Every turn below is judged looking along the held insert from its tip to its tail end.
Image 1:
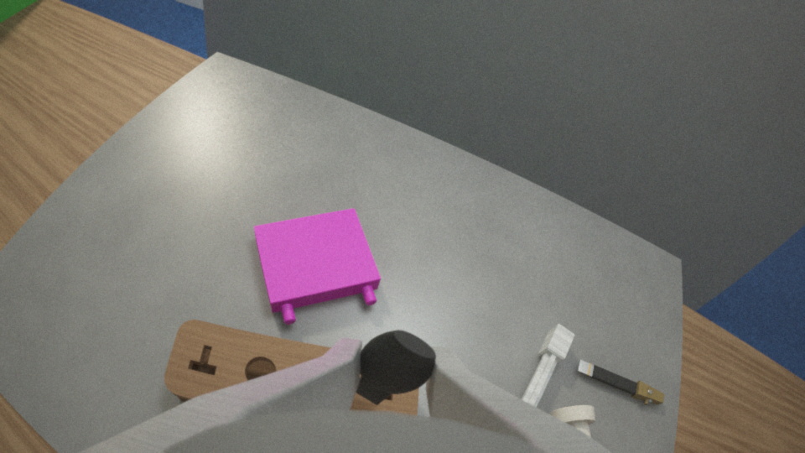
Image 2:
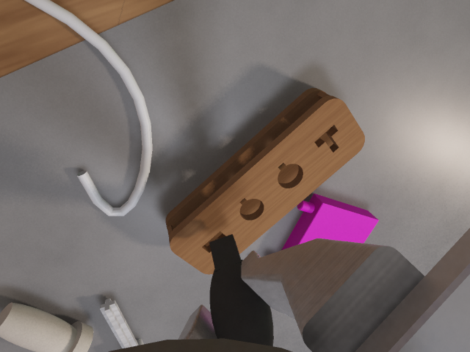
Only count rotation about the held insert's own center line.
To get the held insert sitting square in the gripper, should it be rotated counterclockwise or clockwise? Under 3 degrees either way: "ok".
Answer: clockwise
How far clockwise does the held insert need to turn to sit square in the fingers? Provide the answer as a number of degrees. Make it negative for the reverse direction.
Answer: 22.8
